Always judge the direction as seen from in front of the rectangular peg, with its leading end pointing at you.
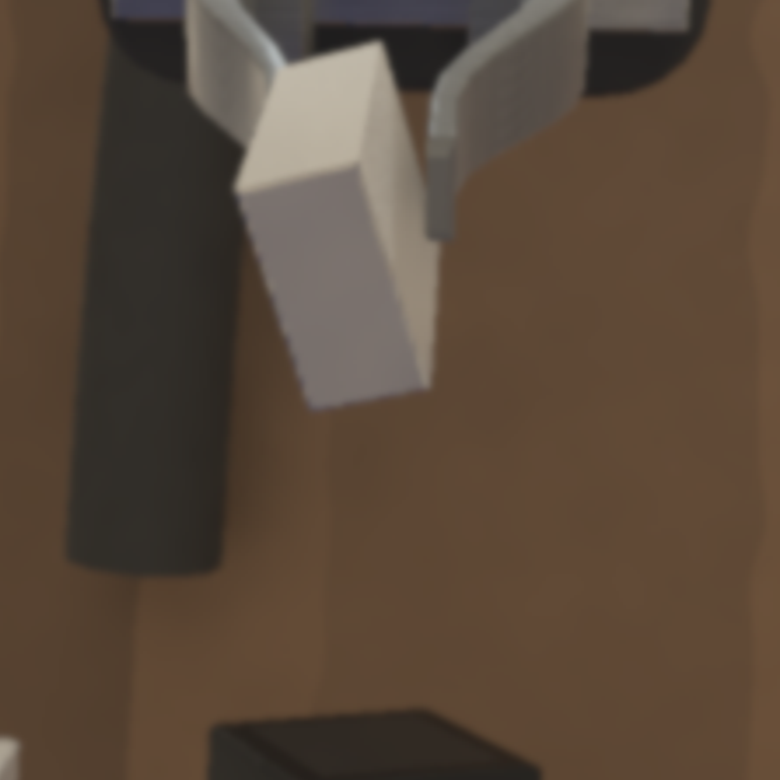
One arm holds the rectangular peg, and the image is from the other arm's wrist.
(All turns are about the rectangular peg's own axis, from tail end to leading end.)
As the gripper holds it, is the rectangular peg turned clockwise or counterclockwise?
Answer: counterclockwise

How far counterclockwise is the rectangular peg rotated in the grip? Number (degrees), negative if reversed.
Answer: 17
